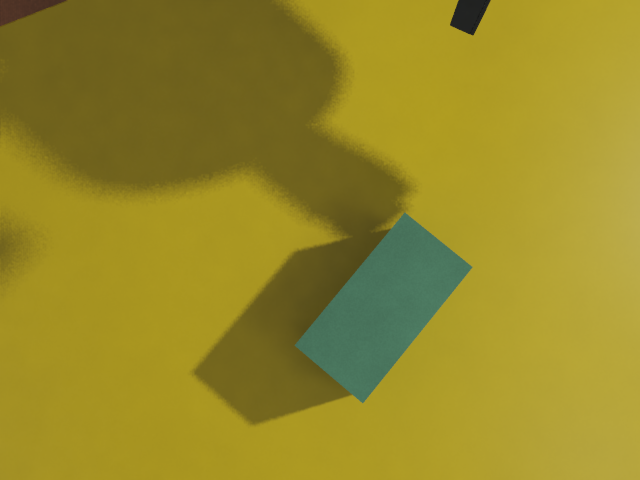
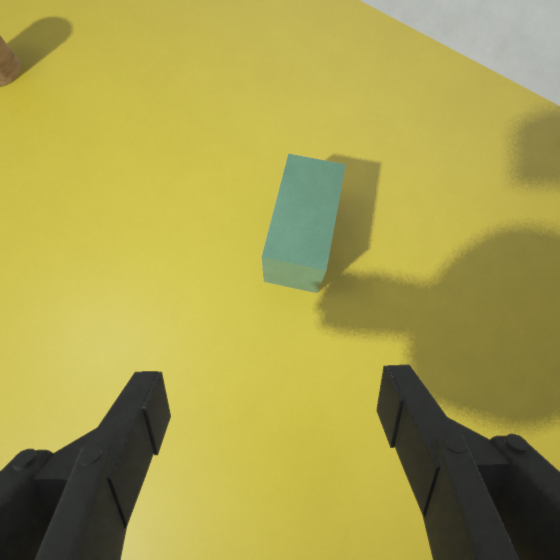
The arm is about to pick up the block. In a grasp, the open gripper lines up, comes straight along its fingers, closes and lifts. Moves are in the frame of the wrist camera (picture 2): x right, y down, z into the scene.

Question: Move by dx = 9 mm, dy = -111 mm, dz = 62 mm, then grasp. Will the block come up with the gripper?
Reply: No.

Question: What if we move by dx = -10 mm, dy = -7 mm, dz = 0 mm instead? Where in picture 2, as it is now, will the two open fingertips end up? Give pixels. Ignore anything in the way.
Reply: (137, 372) and (350, 366)

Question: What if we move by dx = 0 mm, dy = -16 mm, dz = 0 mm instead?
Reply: (167, 345) and (379, 340)

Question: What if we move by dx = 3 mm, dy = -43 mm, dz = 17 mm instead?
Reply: (190, 268) and (374, 264)

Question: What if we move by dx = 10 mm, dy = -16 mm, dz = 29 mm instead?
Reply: (215, 332) and (383, 329)

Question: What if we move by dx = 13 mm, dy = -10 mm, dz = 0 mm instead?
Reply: (206, 364) and (418, 359)

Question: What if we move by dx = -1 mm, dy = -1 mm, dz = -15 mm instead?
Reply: (147, 408) and (392, 401)

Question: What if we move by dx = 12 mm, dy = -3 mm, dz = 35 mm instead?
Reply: (220, 359) and (382, 355)
